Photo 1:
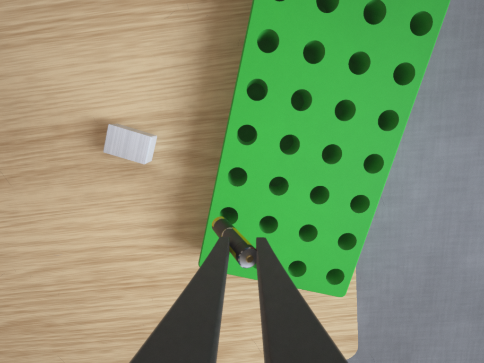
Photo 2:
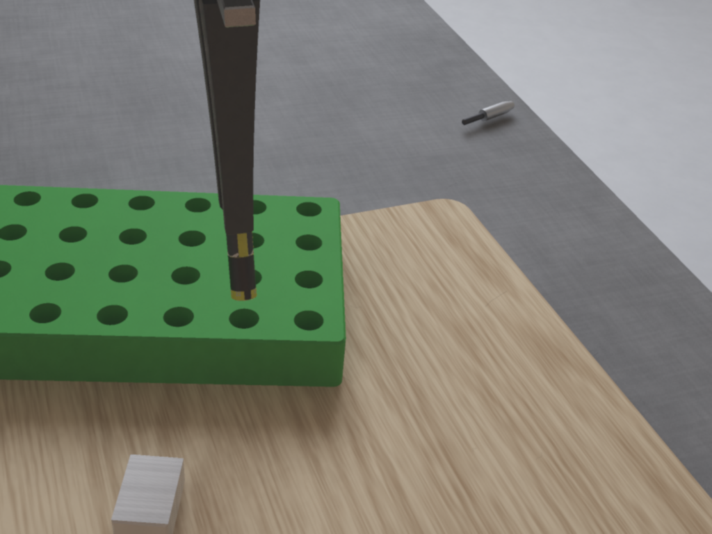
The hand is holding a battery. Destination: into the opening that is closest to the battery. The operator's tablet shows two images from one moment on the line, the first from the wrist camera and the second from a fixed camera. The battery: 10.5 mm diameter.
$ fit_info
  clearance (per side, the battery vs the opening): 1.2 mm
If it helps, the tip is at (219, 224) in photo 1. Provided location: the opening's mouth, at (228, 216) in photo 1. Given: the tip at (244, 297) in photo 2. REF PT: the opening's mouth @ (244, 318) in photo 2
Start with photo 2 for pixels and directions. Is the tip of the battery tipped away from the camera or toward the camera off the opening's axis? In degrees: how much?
23° toward
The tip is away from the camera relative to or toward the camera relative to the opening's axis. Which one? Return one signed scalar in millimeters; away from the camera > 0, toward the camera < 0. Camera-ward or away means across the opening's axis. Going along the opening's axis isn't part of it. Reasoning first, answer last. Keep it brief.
Photo 2: tip at (244, 297), opening at (244, 318)
Photo 1: tip at (219, 224), opening at (228, 216)
Let g be the gap along the axis, d the offset away from photo 2's camera, and s the offset to the right in photo 2
s ≈ 0.1 mm
In photo 2 it looks 8.7 mm out along the axis: 0.74 g + 0.67 d = 8.7
In photo 1 it looks -4.5 mm across the axis (right is positive): 1.0 d = -4.5
Solving: g = 15.8 mm, d = -4.5 mm
Final answer: -4.5
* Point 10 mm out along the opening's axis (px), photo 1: (227, 221)
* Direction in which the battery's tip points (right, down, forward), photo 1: [-0.38, -0.20, 0.90]
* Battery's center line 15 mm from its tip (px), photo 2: (241, 261)
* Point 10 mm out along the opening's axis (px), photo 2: (243, 300)
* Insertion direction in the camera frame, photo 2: [-0.07, 0.78, 0.62]
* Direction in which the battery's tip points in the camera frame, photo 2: [0.04, 0.96, 0.28]
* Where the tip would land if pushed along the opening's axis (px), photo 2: (244, 325)
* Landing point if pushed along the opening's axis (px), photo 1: (221, 215)
